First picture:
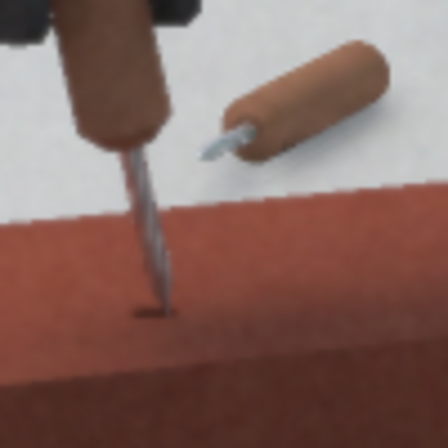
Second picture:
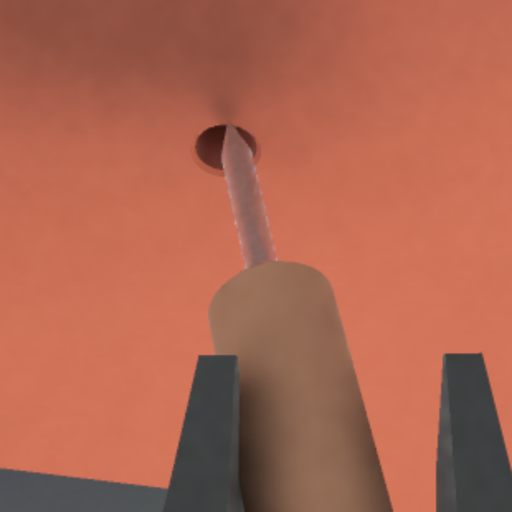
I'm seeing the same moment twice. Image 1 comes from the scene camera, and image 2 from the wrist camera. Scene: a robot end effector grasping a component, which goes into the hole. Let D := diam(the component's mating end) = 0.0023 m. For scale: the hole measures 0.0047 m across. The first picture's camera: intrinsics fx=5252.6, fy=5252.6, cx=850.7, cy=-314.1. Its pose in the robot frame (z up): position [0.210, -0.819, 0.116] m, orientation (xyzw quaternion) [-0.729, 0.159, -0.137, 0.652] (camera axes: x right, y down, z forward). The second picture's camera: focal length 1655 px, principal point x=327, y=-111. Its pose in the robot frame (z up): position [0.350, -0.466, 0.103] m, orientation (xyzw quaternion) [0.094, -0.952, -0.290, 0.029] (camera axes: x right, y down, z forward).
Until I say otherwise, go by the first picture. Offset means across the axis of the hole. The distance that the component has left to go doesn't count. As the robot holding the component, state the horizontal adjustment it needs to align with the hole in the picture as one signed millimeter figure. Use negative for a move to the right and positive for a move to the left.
+1.0 mm
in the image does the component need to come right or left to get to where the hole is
left
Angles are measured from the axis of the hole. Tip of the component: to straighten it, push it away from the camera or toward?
Toward
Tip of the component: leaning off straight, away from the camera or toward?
Away
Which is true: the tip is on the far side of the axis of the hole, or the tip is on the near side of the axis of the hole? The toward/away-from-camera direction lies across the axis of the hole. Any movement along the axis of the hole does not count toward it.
near side
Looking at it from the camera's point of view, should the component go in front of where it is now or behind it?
behind
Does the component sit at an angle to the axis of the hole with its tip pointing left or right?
right
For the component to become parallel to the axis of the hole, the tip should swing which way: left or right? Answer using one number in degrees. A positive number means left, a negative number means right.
11
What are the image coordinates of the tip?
x=167, y=315
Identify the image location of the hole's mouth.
x=156, y=310
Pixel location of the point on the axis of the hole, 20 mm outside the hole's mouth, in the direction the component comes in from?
x=150, y=87
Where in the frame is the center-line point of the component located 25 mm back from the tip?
x=107, y=45
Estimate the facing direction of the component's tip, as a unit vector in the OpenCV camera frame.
[0.18, 0.96, 0.21]
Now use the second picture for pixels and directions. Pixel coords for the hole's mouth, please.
x=225, y=151
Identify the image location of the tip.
x=229, y=124
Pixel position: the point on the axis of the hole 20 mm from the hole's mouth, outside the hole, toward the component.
x=210, y=359
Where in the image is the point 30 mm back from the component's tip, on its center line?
x=306, y=458
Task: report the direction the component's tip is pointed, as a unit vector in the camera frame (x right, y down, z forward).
[-0.20, -0.56, 0.80]
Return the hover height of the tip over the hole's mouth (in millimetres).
0.2 mm
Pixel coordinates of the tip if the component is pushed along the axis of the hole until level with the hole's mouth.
x=229, y=122
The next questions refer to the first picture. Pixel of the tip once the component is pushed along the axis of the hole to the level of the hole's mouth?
x=167, y=317
